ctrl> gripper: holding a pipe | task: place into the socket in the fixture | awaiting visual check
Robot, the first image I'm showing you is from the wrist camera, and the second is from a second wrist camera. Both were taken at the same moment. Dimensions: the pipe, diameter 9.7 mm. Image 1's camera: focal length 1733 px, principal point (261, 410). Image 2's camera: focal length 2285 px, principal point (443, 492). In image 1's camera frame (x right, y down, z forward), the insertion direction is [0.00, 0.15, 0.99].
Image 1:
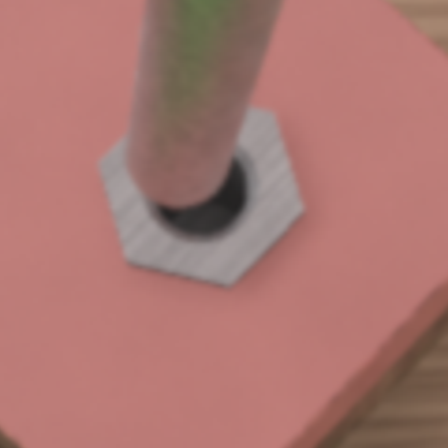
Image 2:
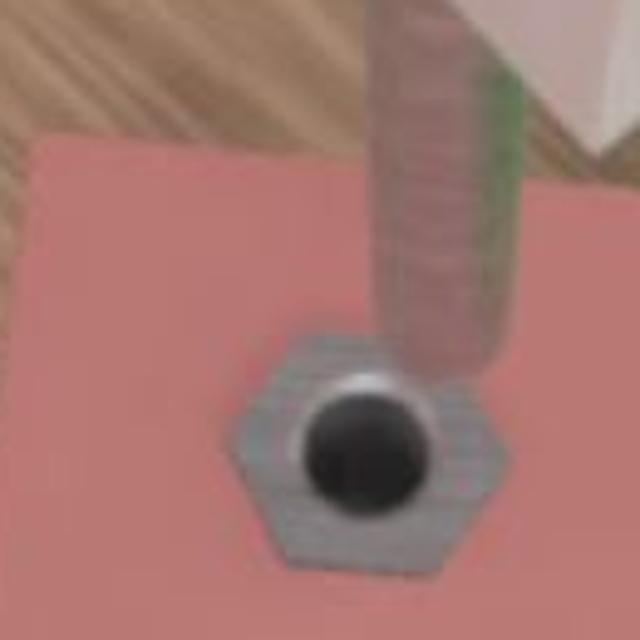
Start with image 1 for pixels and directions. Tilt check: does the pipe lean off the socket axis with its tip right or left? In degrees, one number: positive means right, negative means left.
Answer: -6
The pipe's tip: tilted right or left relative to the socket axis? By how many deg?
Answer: Left, 6°
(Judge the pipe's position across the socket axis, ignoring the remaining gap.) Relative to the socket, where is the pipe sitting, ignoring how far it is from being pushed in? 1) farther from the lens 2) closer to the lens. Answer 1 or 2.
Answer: 2
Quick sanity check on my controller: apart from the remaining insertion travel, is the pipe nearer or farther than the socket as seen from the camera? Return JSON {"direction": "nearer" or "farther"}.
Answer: {"direction": "nearer"}
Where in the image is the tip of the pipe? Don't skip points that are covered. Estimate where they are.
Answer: (177, 156)
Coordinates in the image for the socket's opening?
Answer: (200, 186)
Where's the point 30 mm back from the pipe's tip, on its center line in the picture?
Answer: (204, 37)
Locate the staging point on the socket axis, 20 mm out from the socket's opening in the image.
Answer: (194, 127)
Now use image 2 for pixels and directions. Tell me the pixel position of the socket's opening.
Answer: (367, 448)
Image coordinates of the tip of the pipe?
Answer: (441, 320)
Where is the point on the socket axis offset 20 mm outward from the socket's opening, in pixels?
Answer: (384, 347)
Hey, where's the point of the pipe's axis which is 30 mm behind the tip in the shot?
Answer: (448, 70)
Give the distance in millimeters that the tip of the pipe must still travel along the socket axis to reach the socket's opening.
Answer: 22.4 mm
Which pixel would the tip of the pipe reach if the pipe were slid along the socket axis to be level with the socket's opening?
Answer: (415, 436)
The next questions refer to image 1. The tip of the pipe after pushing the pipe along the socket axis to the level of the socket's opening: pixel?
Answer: (186, 219)
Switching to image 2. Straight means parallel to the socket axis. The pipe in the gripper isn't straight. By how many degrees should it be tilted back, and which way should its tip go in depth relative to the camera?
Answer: 4°, tip away from the camera
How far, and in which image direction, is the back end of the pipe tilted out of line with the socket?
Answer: 5° to the left
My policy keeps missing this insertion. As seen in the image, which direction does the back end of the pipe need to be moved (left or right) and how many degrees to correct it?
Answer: Right, 5 degrees
